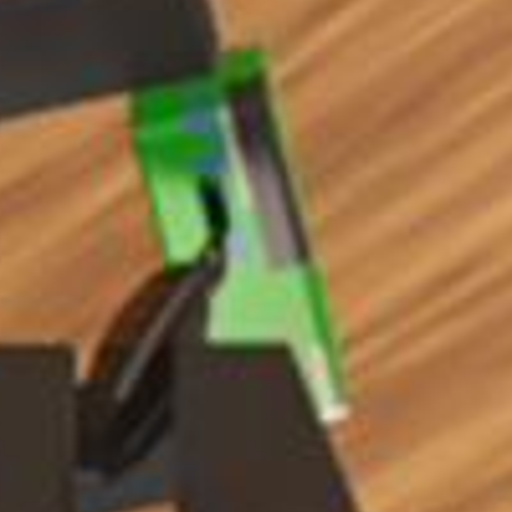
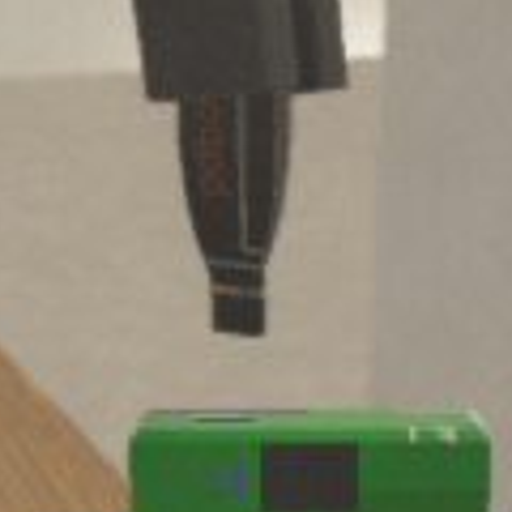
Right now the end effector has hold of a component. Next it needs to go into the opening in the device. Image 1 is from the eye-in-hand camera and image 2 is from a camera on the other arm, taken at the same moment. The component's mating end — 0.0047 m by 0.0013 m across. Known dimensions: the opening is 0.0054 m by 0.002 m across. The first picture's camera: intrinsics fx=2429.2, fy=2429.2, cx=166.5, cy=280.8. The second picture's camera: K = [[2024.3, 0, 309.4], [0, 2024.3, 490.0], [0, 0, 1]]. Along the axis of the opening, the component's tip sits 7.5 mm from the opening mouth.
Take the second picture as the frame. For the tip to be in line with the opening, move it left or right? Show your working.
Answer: Tip at (238, 332), opening at (226, 419)
Gap along the axis ≈ 7.5 mm
Pushed straight in, it lands at (239, 419)
Its miss has a component of 13.0 px right
Scale that way ≈ 11.75 px/mm
Offset = 13.0 / 11.75 = 1.1 mm
Answer: left
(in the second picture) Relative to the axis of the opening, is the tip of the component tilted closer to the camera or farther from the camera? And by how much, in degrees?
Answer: 19 deg farther
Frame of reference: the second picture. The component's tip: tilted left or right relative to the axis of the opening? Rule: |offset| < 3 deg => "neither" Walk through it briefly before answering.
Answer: Tip at (238, 332)
10 mm back along its center line: (236, 222)
If it were straight, that would be at (237, 212)
The difference has a component of 1.2 px left
At about 12.11 px/mm, that's 1.2 / 12.11 = 0.1 mm
Its back end leans asin(0.1 / 10) = 1° that way, so its tip points right
Answer: neither
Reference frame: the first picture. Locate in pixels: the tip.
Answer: (219, 252)
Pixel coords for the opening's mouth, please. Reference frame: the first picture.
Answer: (213, 205)
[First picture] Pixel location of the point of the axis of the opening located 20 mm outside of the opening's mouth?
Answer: (220, 304)
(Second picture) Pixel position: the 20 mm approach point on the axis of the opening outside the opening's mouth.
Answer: (224, 182)
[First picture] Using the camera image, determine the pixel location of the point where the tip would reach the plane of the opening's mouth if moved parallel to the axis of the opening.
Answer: (217, 217)
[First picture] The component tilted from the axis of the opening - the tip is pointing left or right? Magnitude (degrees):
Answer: 19 deg right
